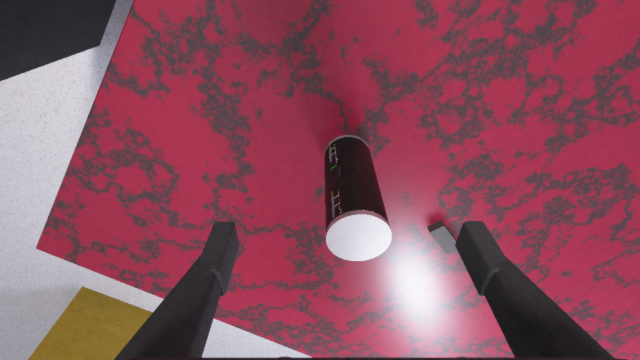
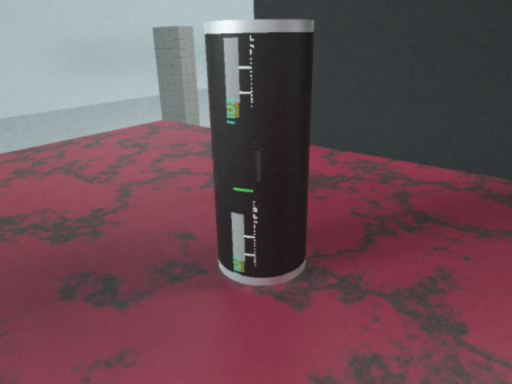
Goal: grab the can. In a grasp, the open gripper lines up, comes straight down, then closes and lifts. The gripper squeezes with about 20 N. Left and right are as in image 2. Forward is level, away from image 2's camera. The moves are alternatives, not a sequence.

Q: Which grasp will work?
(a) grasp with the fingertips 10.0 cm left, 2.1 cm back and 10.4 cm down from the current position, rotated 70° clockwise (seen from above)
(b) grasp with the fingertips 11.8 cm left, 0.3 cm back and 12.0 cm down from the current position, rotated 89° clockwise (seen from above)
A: (a)

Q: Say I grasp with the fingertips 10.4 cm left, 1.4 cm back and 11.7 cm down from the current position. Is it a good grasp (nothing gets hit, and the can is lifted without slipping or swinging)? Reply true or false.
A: true

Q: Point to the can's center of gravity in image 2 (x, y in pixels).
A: (260, 154)

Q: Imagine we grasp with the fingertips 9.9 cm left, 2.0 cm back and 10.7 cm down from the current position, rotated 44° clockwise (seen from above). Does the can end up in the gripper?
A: Yes.

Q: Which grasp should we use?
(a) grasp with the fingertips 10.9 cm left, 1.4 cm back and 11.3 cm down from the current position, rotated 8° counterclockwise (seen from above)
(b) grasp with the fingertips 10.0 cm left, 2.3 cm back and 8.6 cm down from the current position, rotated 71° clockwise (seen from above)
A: (a)

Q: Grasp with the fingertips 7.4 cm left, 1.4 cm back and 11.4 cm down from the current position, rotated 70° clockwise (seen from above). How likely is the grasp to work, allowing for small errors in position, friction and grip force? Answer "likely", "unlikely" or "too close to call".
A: unlikely
